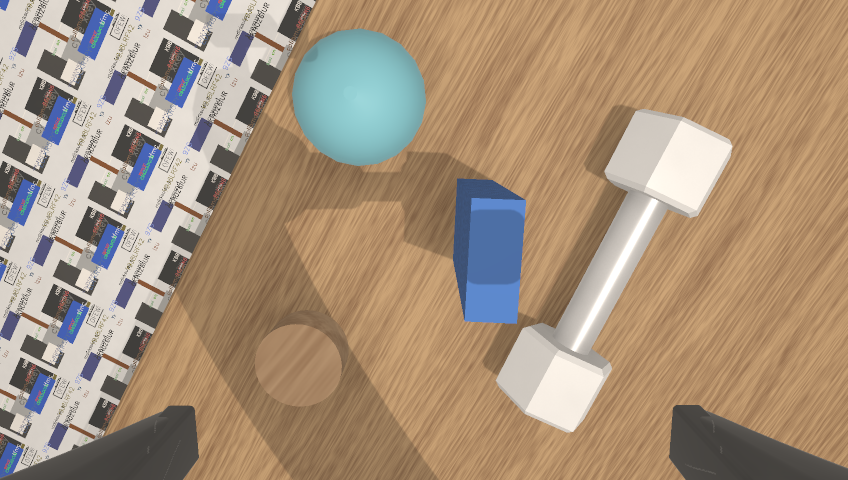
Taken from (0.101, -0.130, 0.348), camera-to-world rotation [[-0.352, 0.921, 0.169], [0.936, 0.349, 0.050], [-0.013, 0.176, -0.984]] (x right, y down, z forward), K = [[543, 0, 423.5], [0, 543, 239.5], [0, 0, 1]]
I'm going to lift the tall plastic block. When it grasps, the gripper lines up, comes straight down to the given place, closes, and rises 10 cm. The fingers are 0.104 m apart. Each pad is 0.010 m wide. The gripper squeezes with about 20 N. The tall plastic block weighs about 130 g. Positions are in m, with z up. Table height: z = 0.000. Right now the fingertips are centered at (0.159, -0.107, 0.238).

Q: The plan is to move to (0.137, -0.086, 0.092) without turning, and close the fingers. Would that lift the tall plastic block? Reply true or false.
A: true

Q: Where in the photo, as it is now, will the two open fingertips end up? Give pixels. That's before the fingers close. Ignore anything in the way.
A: (380, 248) and (597, 247)

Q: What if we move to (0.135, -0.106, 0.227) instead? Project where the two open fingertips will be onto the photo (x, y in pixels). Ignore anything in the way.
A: (252, 318) and (698, 317)

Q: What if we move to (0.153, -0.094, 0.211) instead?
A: (293, 376) and (682, 375)

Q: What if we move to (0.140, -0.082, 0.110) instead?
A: (384, 264) and (617, 263)

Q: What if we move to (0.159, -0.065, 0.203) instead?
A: (390, 418) and (754, 418)

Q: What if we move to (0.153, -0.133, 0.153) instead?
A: (234, 275) and (514, 274)

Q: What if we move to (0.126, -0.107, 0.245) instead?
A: (230, 305) and (759, 303)
